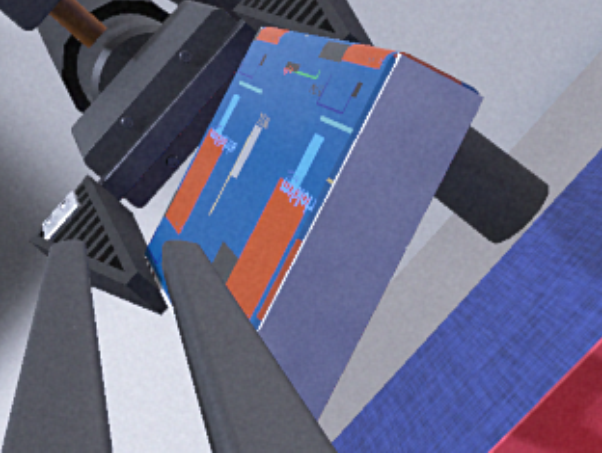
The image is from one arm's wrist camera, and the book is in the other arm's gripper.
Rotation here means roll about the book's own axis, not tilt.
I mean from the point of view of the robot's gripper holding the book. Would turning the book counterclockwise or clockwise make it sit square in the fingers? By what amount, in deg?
14° counterclockwise
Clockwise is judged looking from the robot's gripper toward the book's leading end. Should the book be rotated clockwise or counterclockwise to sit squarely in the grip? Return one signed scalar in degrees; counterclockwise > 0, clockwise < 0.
+14
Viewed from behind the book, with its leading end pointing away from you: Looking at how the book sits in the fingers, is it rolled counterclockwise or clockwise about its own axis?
Clockwise
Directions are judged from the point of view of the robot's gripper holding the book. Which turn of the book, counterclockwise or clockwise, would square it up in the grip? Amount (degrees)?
14° counterclockwise
